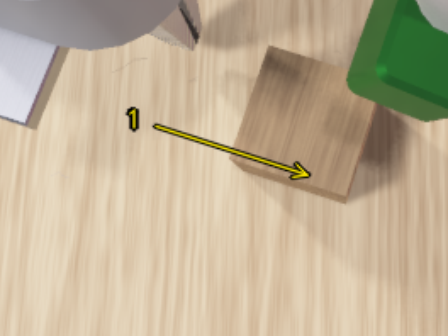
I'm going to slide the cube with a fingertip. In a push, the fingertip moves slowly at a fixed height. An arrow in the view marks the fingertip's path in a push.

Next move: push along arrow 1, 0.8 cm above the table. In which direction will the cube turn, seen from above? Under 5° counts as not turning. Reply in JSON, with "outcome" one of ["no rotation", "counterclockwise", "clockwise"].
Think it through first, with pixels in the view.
The push goes from (155, 126) to (307, 174).
In the view, it goes mostly right.
The center of mass is at (309, 128). Projected to the push's height, it's at (310, 132).
The push's line passes below the center of mass.
Pushing right, below the center of mass, turns it counterclockwise.
Answer: {"outcome": "counterclockwise"}
